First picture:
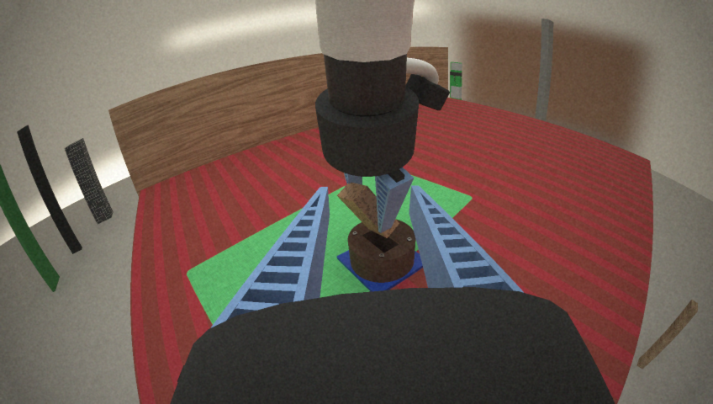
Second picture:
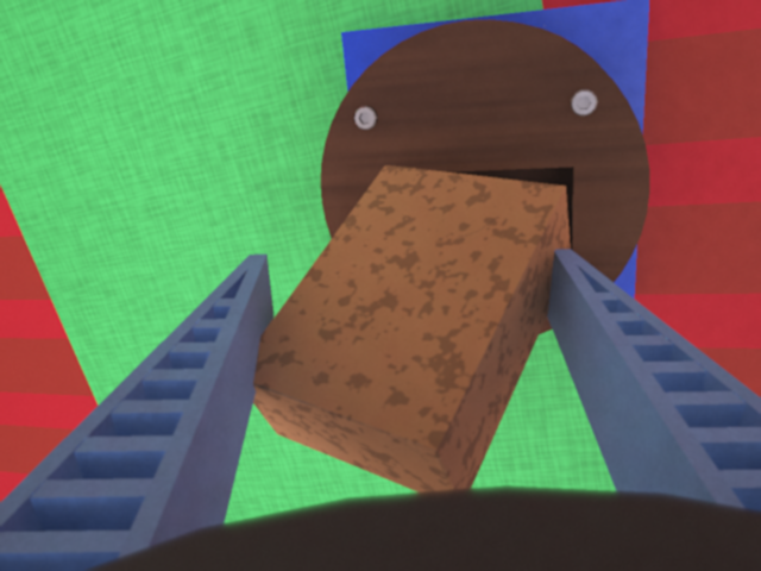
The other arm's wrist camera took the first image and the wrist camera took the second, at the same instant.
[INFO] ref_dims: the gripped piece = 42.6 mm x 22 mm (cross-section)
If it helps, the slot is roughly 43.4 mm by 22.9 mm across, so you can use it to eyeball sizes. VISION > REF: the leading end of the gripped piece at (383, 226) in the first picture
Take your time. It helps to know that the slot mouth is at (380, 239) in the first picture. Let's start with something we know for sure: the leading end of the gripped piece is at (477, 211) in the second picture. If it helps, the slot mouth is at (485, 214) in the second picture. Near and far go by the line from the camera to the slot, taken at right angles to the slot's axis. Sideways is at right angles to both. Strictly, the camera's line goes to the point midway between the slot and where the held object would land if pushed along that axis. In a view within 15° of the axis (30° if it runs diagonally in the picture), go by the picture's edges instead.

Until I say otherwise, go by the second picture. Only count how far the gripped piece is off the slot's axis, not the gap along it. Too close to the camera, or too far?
Too close.
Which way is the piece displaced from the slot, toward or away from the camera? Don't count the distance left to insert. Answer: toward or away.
toward
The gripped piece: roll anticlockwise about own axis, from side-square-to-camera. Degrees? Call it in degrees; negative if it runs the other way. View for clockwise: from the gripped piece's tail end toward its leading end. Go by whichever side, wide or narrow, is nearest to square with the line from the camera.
+30
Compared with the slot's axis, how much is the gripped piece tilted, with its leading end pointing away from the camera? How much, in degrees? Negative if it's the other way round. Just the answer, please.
-33
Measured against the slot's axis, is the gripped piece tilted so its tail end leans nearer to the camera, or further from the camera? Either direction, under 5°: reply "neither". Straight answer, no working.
further
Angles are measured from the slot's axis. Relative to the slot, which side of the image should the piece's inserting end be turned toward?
Left
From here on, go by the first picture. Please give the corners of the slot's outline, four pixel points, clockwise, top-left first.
(361, 235), (376, 227), (398, 244), (384, 252)
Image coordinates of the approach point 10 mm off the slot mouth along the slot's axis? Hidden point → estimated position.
(379, 233)
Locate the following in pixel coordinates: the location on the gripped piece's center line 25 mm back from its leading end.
(371, 212)
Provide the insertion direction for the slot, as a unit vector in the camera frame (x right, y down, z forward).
[0.07, 0.85, 0.52]
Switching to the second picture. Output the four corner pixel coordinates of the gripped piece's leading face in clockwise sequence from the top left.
(386, 164), (566, 185), (571, 260), (408, 231)
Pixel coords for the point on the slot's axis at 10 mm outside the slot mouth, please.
(480, 225)
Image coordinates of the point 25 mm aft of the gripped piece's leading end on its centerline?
(430, 291)
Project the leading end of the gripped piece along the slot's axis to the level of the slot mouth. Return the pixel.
(486, 193)
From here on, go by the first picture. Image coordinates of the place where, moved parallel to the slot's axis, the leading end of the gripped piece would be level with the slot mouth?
(383, 238)
